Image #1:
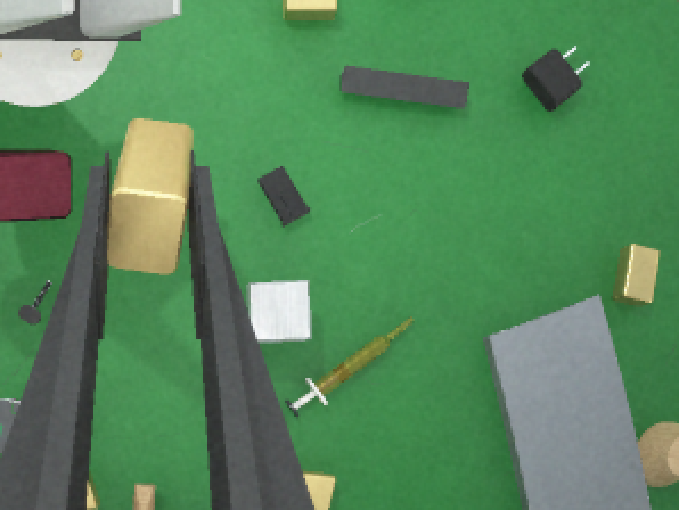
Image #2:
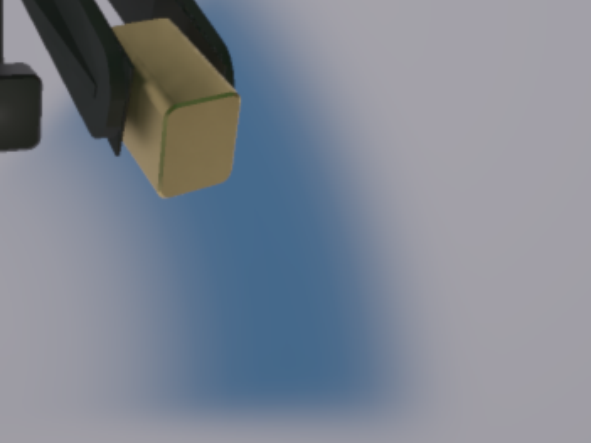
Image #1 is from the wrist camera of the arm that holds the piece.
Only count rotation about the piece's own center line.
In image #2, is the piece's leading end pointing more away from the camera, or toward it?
Toward
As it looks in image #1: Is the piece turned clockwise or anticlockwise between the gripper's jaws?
Clockwise
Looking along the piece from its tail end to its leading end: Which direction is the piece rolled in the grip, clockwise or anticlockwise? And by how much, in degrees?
Clockwise, 6.0 degrees
